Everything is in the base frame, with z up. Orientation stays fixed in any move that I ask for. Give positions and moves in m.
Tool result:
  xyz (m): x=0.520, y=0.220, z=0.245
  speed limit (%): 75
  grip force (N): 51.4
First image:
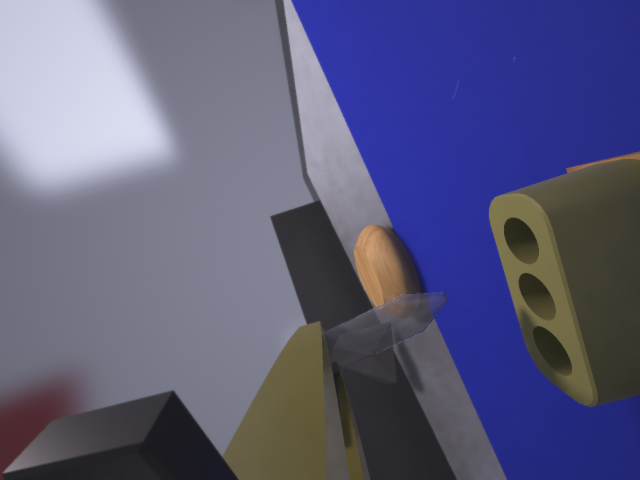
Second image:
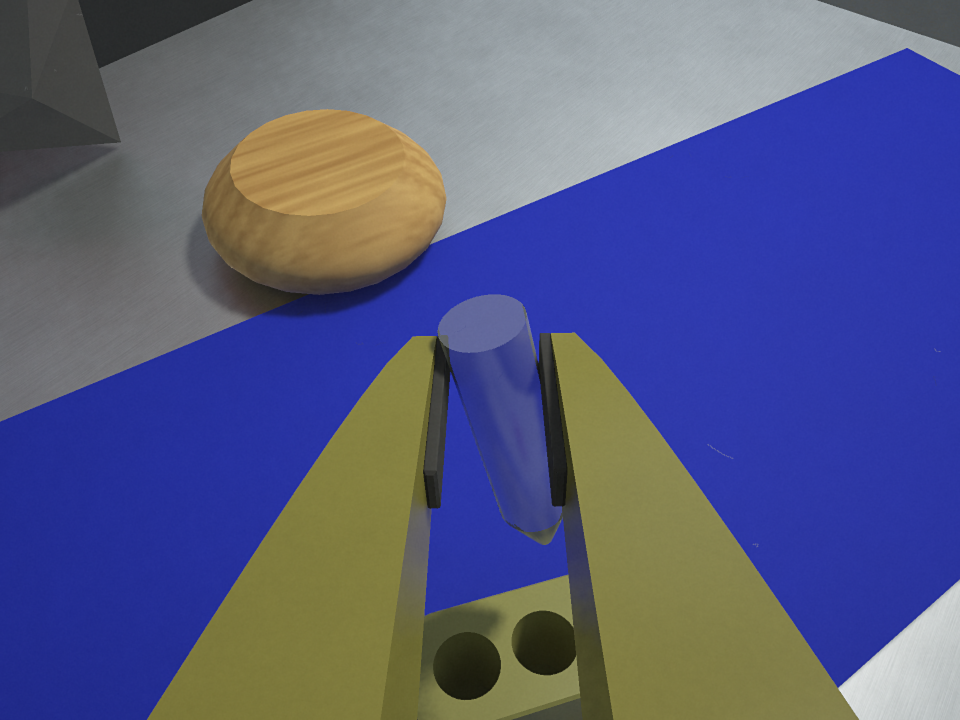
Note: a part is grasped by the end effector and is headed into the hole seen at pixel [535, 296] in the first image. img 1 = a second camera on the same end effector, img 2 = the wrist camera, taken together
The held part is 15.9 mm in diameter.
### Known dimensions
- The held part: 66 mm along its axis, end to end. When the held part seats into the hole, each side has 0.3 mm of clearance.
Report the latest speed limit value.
75%
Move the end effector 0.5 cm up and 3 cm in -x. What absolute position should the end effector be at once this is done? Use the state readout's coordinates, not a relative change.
x=0.490, y=0.220, z=0.250
